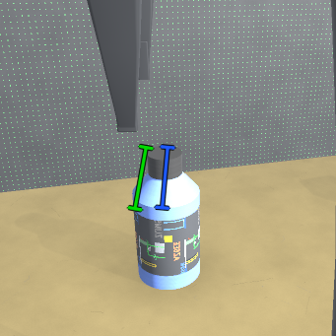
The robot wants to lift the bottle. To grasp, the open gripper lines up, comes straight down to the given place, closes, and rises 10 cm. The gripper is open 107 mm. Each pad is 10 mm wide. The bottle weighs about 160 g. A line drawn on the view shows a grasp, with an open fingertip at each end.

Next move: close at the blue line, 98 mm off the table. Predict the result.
It's held firmly, and lifts cleanly.
